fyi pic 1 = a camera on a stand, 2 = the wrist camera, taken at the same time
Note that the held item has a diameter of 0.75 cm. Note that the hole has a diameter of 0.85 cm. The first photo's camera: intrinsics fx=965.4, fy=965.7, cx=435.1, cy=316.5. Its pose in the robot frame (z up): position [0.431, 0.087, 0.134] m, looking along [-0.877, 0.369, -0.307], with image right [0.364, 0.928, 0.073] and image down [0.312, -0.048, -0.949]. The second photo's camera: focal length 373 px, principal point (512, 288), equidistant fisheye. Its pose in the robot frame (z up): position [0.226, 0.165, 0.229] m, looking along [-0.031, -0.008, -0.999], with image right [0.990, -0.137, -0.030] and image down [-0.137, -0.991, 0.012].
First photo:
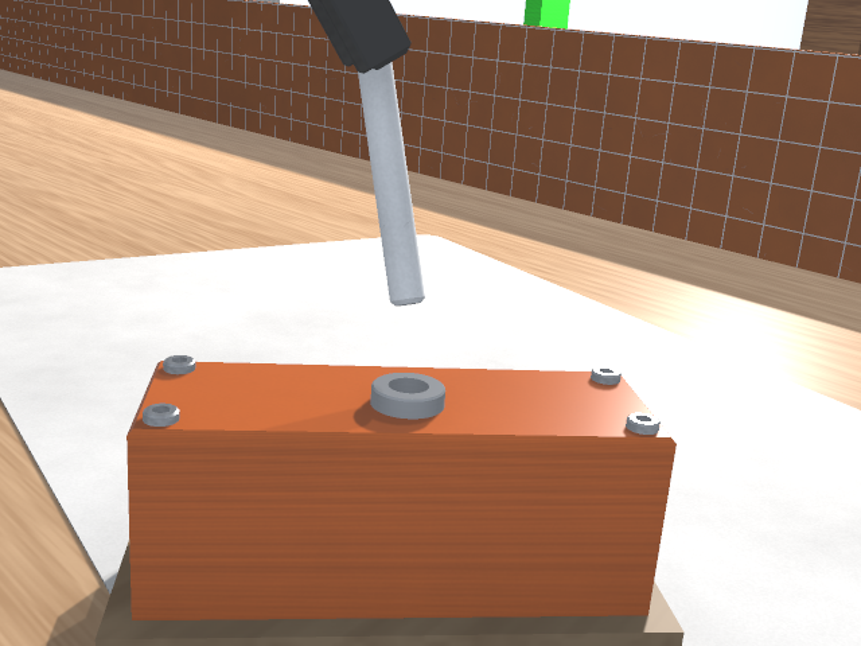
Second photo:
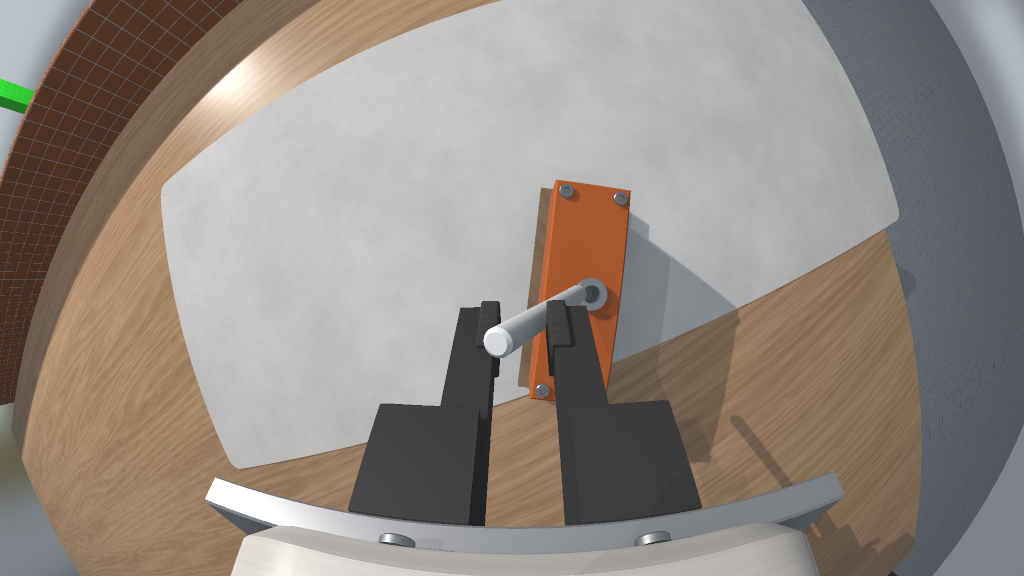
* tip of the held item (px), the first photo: (408, 304)
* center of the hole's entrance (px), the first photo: (408, 385)
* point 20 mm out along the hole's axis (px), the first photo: (415, 293)
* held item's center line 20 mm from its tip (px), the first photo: (395, 211)
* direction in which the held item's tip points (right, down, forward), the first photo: [0.14, 0.99, -0.04]
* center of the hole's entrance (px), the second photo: (591, 294)
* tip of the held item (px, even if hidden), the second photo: (578, 293)
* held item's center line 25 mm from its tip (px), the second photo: (561, 304)
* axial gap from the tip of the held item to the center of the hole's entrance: 15.0 mm
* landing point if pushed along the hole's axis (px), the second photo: (573, 292)
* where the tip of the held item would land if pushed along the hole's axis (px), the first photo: (403, 370)

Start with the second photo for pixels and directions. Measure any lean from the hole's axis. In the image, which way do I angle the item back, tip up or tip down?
Tip down

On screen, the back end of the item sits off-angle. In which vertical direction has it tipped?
Down

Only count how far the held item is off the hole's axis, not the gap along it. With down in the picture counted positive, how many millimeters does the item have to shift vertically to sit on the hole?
0.8 mm

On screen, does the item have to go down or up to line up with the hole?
Down

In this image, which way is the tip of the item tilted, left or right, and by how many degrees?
Right, 22 degrees

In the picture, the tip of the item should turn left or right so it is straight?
left
